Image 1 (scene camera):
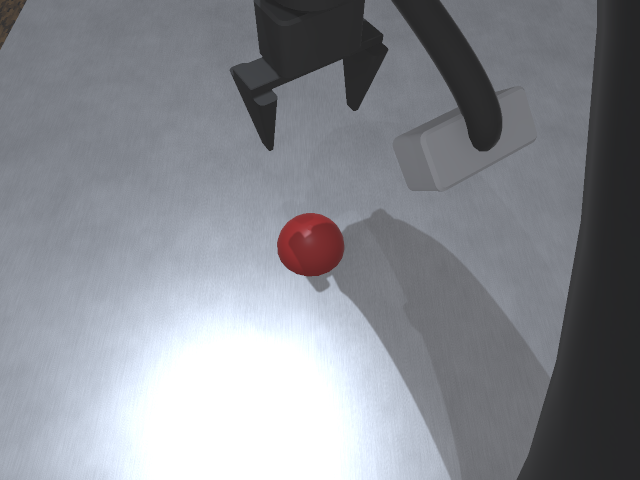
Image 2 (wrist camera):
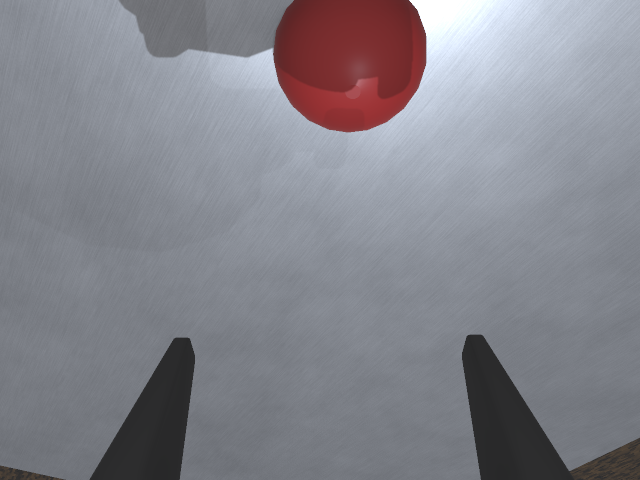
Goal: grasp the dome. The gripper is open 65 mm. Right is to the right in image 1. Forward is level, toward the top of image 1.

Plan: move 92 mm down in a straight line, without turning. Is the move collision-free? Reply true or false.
true
